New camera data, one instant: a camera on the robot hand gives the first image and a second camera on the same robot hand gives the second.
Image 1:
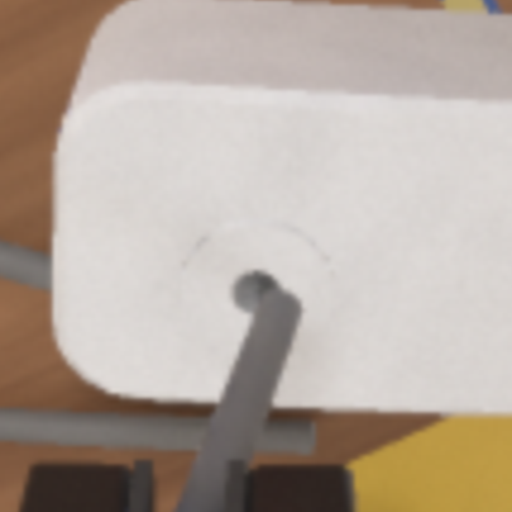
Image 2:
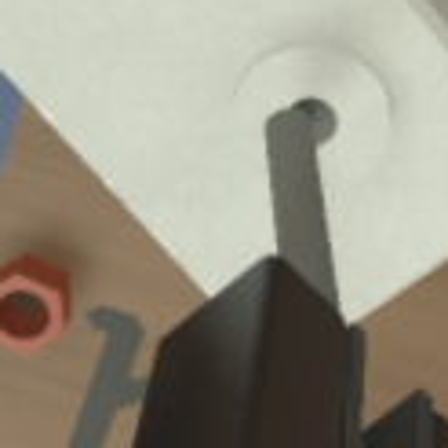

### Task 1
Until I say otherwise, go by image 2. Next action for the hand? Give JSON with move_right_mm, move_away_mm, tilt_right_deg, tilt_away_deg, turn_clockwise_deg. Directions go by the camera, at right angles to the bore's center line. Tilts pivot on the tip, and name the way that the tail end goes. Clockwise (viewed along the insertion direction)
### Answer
{"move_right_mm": 2.1, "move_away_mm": 1.3, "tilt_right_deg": -9, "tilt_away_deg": -6, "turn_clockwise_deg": 0}
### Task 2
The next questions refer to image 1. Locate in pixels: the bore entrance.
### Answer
x=257, y=293
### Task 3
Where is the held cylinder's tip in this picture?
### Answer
x=281, y=306
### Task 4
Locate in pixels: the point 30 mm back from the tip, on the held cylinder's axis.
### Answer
x=216, y=480
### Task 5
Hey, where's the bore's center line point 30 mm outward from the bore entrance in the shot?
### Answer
x=254, y=455
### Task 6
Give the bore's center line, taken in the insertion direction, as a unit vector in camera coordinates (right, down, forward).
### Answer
[0.00, -0.28, 0.96]
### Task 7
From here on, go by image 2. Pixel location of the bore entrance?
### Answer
x=311, y=122
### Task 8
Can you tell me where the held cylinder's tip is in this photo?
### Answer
x=288, y=125
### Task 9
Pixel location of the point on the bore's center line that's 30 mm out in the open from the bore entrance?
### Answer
x=287, y=302
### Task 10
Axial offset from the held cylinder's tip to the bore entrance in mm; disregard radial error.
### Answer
3.7 mm
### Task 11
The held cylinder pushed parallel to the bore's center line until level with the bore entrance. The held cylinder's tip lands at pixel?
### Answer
x=290, y=107
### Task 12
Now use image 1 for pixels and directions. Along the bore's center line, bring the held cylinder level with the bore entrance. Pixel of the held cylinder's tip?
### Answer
x=280, y=289
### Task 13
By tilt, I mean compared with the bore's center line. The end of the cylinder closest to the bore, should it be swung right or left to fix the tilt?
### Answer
It should be swung left.
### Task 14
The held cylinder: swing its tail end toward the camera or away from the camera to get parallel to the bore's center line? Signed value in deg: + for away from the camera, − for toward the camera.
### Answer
-2
